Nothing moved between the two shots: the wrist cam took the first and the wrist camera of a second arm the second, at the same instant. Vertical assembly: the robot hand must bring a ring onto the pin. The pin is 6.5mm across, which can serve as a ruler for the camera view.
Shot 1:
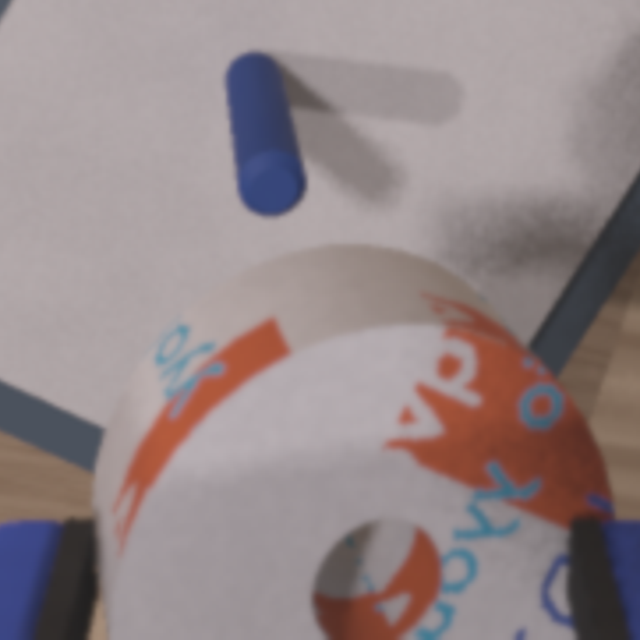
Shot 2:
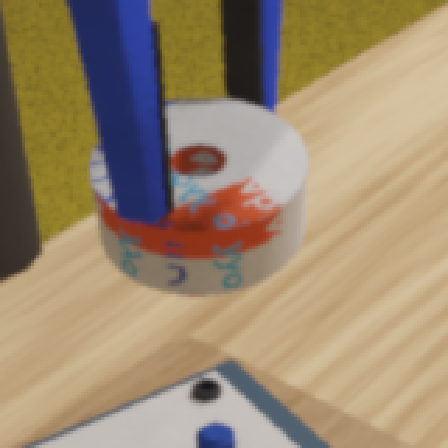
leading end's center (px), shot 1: (323, 466)
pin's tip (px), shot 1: (273, 190)
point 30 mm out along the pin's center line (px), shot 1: (311, 399)
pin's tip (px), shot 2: (215, 430)
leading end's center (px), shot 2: (202, 226)
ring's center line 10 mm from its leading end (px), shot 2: (198, 165)
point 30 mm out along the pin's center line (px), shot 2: (205, 268)
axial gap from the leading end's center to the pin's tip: 36 mm
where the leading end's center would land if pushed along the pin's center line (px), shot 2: (214, 430)
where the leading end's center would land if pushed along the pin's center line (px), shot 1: (273, 190)

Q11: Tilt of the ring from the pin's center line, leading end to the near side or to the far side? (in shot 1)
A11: far side

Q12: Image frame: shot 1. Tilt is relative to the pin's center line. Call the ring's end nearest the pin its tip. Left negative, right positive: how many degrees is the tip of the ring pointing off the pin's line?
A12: -9°
